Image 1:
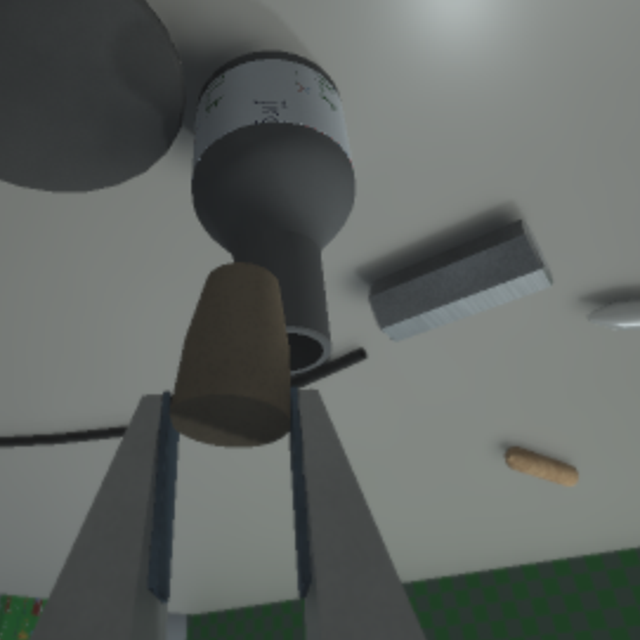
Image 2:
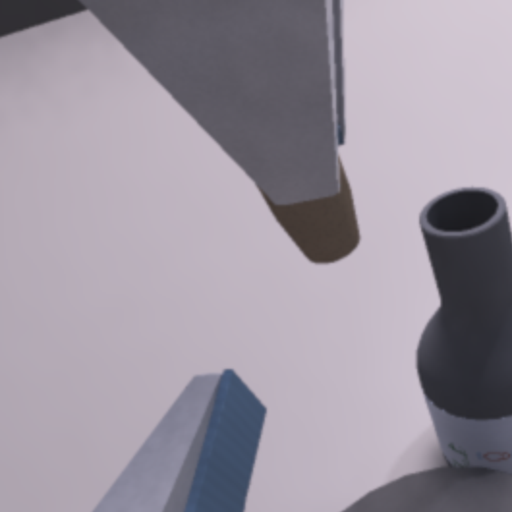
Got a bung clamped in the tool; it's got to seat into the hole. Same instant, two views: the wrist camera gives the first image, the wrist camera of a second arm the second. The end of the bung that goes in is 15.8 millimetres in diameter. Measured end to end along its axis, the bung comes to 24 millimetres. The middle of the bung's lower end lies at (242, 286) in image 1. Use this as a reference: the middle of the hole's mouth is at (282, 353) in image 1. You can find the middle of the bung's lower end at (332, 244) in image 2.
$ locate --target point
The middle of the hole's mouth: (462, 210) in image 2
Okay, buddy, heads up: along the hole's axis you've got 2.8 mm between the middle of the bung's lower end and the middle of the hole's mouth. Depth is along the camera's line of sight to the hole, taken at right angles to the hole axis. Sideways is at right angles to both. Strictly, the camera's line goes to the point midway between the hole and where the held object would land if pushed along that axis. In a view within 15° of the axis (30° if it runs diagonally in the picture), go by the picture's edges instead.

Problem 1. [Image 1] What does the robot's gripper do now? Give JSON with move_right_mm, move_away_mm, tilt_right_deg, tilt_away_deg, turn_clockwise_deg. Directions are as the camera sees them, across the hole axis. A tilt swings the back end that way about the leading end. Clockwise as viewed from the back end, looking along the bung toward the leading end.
{"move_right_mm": 6.9, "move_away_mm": 28.4, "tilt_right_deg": 5, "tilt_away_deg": 3, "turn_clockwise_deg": 0}
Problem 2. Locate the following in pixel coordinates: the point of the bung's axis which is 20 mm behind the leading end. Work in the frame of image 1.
(232, 398)
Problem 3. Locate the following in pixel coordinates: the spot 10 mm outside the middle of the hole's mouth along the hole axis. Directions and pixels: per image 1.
(285, 399)
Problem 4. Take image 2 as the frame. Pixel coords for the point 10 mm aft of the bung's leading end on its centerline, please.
(316, 209)
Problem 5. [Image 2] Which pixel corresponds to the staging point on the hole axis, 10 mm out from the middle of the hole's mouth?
(453, 173)
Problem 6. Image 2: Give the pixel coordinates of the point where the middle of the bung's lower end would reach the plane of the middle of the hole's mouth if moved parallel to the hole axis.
(336, 254)
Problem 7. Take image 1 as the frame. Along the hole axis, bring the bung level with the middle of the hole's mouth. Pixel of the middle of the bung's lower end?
(242, 272)
